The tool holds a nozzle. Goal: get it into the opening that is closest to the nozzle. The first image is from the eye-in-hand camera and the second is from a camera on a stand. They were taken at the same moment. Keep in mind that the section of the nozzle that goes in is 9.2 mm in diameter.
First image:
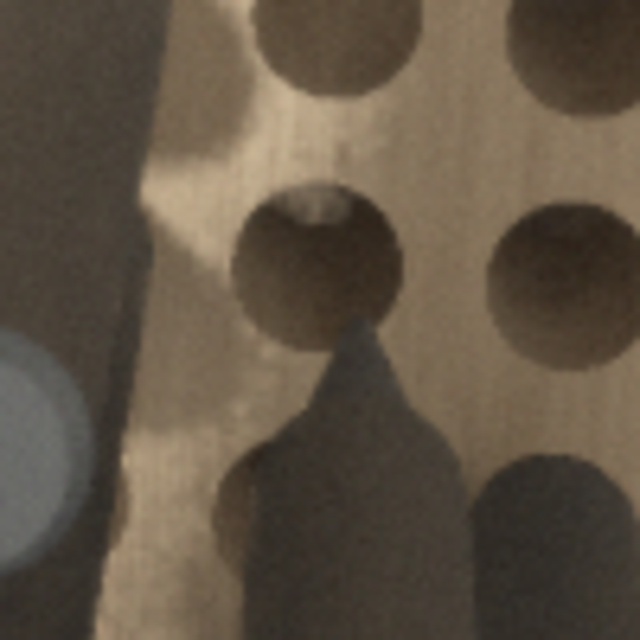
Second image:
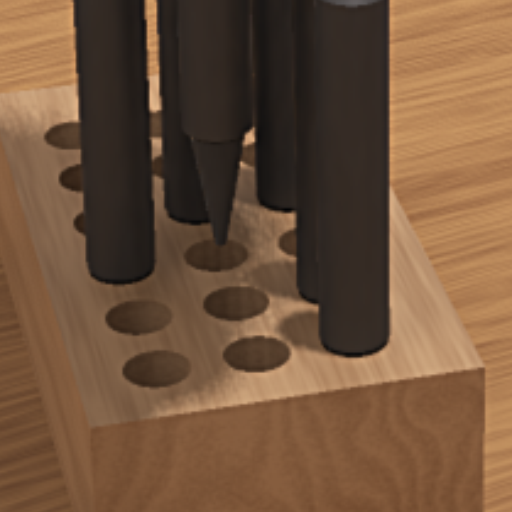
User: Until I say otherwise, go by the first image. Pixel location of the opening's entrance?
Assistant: (317,267)
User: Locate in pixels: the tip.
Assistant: (359,331)
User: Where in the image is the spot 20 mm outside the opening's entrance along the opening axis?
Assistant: (312,405)
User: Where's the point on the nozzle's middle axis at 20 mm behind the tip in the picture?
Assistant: (358,483)
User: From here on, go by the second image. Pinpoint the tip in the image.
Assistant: (220,243)
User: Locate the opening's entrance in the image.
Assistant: (236,303)
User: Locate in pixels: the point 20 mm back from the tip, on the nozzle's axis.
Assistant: (217,136)
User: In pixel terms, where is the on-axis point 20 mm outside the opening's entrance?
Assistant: (233,199)
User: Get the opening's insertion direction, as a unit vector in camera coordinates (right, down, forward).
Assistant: [-0.04, 0.90, 0.43]
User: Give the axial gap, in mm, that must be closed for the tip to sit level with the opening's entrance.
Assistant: 12.9 mm
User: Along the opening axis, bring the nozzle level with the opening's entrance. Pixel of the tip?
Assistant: (222,309)
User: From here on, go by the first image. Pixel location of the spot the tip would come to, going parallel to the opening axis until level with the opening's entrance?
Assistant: (359,247)
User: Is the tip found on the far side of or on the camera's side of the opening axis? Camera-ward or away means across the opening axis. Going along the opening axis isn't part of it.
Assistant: camera's side
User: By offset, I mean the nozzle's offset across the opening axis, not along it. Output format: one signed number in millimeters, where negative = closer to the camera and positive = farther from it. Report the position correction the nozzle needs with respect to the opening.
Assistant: 1.3
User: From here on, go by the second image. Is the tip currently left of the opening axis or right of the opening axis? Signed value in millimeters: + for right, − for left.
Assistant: -2.2
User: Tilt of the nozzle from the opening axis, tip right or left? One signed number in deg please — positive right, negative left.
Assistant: 0
